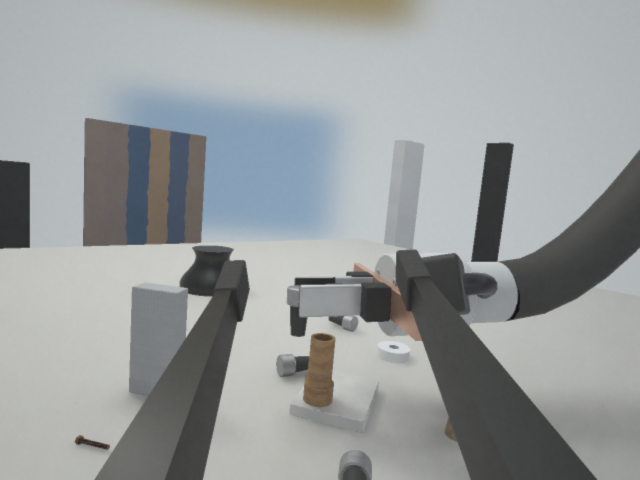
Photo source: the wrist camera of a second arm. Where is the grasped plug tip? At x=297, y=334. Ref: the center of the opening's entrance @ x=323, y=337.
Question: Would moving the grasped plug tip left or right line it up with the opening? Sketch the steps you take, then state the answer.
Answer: Tip at x=297, y=334, opening at x=323, y=337
Gap along the axis ≈ 2.8 mm
Pushed straight in, it lands at x=297, y=338
Its miss has a component of 25.6 px left
Scale that way ≈ 1.34 px/mm
Offset = 25.6 / 1.34 = 19.1 mm
So: Right
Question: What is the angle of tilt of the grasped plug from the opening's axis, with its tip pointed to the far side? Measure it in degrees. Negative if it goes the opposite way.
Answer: -5
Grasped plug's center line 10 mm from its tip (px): x=298, y=321
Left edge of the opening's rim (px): x=314, y=336
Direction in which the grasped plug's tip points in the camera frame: [-0.05, 1.00, 0.04]
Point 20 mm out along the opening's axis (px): x=325, y=311
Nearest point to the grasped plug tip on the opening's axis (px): x=323, y=333
